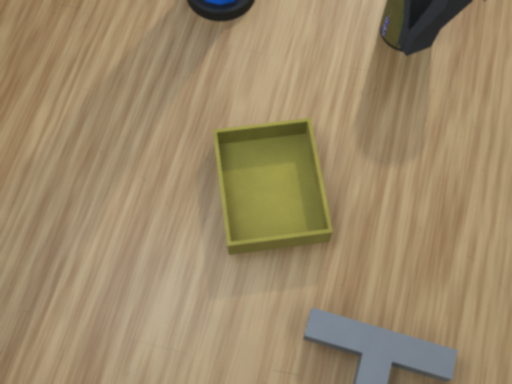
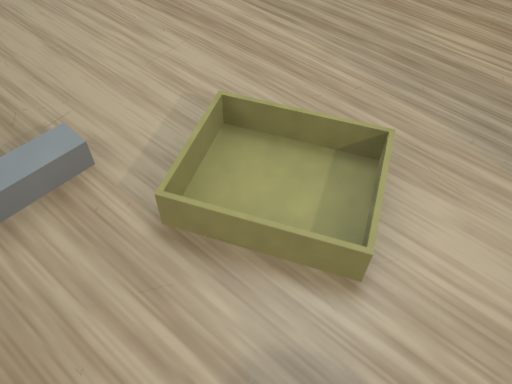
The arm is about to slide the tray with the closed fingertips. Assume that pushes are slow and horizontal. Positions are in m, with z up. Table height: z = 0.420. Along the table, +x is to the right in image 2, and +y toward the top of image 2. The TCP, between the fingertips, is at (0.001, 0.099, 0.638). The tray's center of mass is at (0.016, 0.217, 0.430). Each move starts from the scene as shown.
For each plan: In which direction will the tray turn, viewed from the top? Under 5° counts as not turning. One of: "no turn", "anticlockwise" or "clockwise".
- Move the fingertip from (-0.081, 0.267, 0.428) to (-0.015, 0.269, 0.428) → clockwise
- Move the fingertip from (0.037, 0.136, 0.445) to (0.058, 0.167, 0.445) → anticlockwise
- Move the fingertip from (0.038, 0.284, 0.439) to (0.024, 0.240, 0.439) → no turn
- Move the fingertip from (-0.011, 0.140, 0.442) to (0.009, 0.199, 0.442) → no turn
